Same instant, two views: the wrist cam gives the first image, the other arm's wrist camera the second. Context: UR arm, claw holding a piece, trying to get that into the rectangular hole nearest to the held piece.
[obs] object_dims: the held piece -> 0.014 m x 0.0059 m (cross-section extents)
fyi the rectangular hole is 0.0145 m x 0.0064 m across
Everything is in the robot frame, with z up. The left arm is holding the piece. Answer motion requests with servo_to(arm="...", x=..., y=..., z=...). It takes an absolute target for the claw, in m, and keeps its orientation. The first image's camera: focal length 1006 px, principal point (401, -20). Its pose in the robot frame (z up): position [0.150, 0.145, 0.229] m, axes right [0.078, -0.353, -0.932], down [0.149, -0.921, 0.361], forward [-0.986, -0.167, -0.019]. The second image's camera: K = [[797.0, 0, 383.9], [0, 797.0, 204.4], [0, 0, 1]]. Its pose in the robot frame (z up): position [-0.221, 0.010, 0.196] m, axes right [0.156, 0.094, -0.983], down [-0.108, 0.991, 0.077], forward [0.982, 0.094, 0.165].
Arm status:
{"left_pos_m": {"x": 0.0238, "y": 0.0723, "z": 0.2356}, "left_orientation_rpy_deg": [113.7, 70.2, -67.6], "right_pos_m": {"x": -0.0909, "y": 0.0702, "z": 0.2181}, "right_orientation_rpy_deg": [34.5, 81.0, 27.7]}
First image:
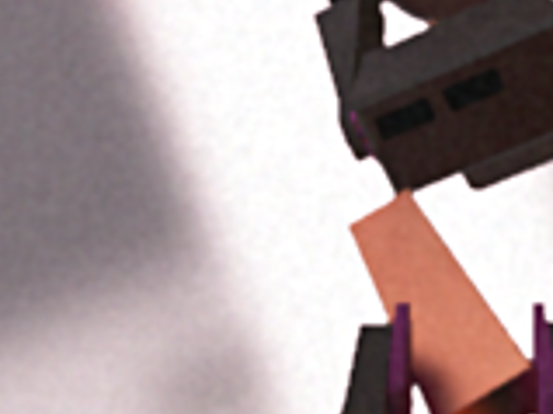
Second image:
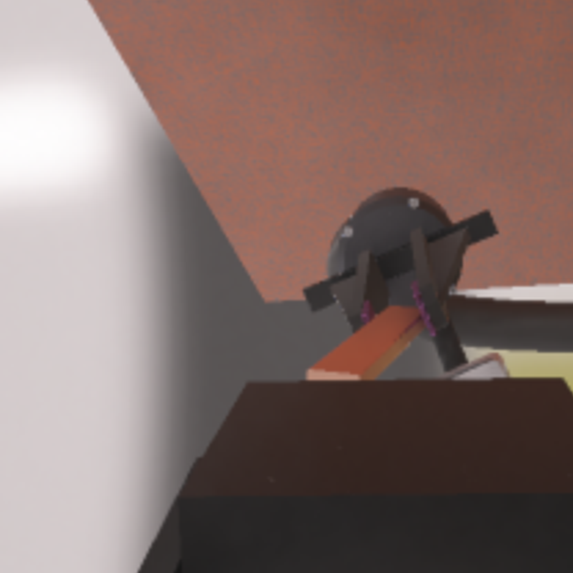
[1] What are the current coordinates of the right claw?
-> {"x": -0.0909, "y": 0.0702, "z": 0.2181}
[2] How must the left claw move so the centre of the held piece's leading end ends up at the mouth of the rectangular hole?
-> servo_to(arm="left", x=-0.0300, y=0.0728, z=0.2266)
